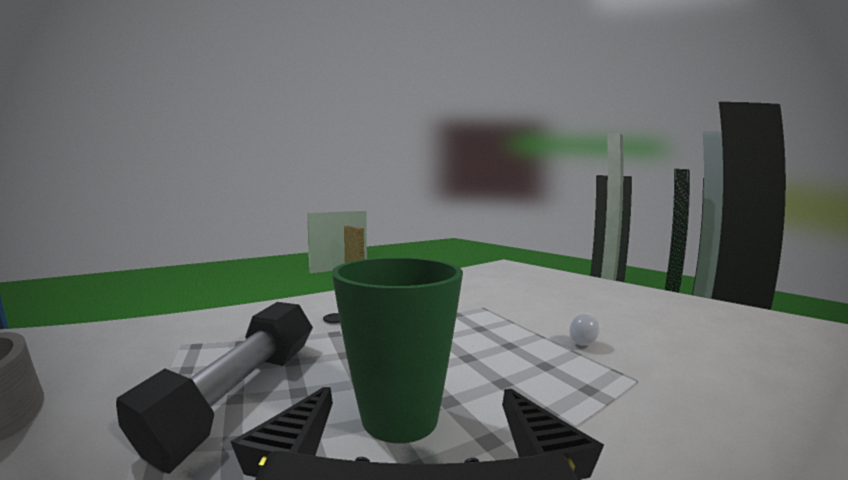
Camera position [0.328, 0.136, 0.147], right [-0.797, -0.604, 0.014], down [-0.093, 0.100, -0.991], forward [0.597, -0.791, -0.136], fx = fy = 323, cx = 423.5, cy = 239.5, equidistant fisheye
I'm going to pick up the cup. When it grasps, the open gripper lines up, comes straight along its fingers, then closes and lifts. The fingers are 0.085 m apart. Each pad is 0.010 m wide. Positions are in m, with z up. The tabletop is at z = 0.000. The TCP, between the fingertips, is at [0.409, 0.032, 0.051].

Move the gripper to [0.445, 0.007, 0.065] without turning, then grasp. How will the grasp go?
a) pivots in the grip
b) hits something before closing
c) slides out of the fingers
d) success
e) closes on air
d

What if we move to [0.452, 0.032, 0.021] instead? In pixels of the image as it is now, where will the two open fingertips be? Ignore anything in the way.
[295, 404] and [431, 413]

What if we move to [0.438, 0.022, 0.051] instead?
[313, 368] and [463, 373]

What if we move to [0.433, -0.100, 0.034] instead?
[440, 333] and [536, 330]

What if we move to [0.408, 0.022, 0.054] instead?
[346, 384] and [512, 384]
